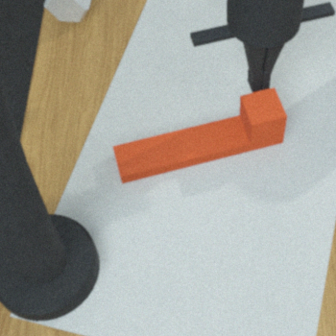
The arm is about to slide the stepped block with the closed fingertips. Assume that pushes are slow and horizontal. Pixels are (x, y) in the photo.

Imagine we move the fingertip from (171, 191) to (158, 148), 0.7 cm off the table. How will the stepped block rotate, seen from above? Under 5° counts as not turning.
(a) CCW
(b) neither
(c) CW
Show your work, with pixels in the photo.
In the photo, it goes mostly up.
The center of mass is at (220, 135).
The push's line passes left of the center of mass.
Pushing up, left of the center of mass, turns it clockwise.
Answer: c
